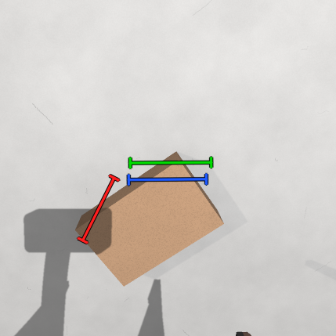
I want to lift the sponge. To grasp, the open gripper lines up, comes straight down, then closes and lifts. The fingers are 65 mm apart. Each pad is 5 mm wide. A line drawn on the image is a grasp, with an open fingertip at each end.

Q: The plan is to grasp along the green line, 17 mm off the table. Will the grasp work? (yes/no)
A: no
